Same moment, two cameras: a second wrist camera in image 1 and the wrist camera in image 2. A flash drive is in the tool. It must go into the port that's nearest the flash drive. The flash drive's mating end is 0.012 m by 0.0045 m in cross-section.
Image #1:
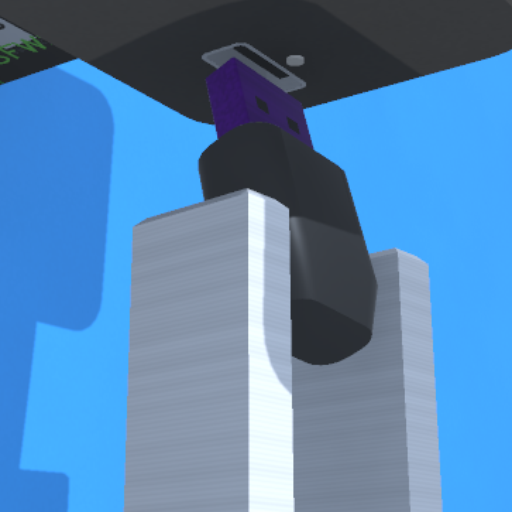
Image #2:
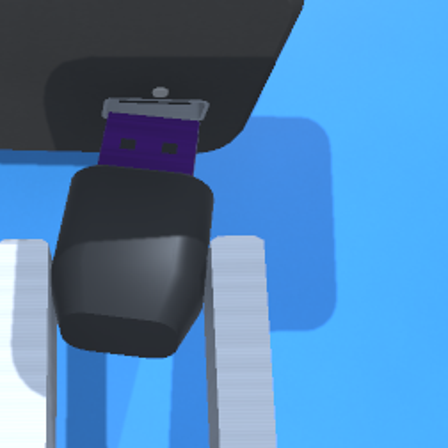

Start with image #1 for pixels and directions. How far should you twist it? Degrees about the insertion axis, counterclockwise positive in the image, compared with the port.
-6

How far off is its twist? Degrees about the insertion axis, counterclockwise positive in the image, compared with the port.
+6

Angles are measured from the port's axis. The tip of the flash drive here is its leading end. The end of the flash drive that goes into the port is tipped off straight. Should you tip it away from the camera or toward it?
toward

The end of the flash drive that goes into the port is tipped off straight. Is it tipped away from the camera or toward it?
away

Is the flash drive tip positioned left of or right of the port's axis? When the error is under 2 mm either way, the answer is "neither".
neither
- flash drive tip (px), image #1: [254, 90]
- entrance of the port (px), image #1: [255, 71]
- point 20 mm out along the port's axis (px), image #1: [256, 237]
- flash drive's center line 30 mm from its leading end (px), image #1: [306, 306]
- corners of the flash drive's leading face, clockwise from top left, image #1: [203, 77], [233, 54], [302, 102], [273, 123]
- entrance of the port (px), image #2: [154, 109]
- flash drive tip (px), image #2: [153, 127]
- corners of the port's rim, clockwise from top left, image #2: [108, 99], [205, 102], [199, 119], [105, 117]
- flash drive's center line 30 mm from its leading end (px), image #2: [122, 313]
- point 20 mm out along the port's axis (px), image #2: [158, 252]
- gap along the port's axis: 0.3 cm
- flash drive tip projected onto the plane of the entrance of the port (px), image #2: [152, 109]
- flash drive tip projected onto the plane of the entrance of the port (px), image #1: [254, 70]

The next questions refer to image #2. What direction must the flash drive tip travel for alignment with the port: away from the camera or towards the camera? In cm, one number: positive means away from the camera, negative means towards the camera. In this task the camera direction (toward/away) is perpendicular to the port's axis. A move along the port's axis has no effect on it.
0.0
